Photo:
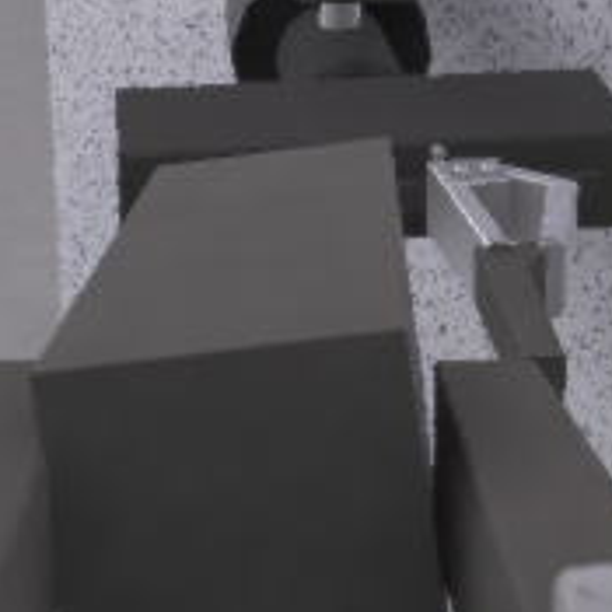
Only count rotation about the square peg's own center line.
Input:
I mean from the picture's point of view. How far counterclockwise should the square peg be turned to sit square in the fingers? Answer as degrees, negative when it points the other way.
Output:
-8
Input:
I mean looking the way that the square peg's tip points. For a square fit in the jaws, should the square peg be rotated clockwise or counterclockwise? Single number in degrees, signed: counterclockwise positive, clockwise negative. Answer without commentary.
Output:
-8
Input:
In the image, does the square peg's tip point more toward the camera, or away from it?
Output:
away
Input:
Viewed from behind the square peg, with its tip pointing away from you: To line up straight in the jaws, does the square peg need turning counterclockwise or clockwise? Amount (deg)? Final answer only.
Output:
clockwise, 8°
